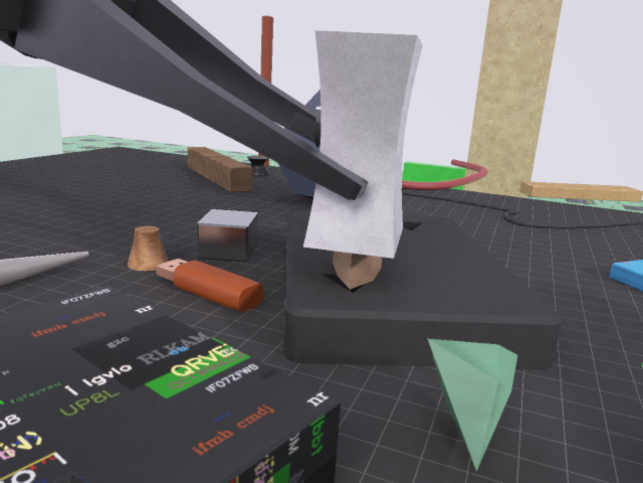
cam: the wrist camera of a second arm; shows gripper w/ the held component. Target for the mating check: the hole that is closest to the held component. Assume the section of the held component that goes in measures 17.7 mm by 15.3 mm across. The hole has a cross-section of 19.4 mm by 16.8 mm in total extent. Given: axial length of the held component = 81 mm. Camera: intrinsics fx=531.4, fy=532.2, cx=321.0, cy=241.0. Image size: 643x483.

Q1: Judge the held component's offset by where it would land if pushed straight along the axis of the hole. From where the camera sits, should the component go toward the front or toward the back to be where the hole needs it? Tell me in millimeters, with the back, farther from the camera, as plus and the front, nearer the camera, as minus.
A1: +1.7 mm
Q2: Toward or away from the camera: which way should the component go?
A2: Away from the camera
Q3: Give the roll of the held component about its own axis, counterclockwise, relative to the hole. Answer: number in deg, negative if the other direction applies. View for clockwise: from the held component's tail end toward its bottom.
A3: -16
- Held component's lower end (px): (353, 281)
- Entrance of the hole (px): (349, 280)
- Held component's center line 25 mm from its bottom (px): (359, 213)
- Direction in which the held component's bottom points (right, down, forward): [-0.06, 0.96, 0.29]
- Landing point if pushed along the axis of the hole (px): (353, 282)
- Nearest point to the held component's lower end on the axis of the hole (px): (349, 279)
